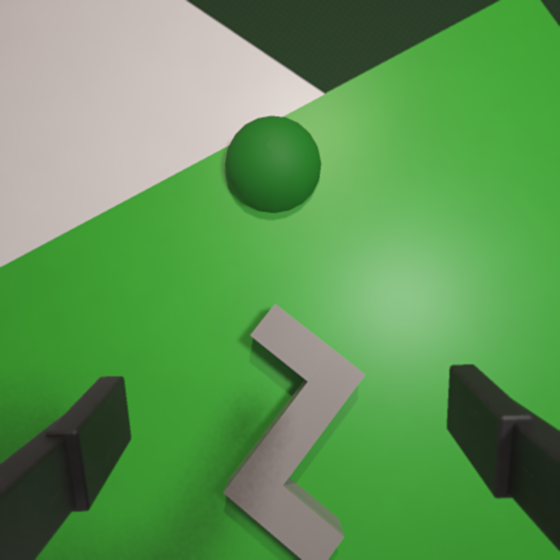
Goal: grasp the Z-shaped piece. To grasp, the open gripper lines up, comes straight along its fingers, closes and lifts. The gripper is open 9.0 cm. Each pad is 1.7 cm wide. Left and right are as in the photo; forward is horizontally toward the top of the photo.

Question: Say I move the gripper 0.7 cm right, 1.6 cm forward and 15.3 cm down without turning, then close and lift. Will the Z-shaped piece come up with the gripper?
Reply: Yes.
